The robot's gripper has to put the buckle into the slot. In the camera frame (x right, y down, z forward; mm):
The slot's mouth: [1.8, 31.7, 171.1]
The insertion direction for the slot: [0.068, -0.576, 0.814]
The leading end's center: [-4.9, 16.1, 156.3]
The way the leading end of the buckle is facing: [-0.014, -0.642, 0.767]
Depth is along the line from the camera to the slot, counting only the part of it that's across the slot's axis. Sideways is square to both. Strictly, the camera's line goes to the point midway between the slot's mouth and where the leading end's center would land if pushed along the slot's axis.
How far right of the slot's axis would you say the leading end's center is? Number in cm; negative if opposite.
-0.82
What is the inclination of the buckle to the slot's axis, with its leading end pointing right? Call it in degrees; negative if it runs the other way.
-5
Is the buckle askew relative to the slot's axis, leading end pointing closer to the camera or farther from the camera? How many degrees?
4° closer
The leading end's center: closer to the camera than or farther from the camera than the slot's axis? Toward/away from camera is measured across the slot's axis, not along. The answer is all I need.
closer
